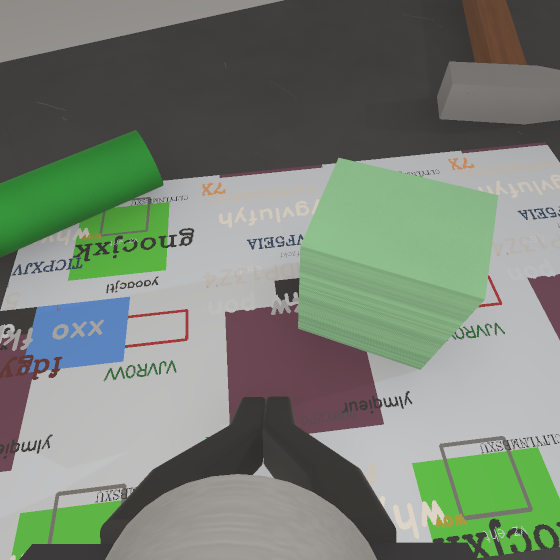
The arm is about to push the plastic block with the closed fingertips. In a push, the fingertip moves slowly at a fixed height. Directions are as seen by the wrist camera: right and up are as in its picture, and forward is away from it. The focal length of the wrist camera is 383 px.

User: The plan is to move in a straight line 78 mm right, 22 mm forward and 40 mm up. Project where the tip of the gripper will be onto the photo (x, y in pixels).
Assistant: (438, 311)

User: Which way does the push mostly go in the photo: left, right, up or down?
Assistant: right

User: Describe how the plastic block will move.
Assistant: It slides, and turns counterclockwise by about 40° (seen from above).

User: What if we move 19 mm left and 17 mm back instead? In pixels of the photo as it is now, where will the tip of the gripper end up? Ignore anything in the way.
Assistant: (212, 432)

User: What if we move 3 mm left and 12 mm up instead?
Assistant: (259, 386)

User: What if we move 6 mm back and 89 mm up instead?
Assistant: (265, 191)
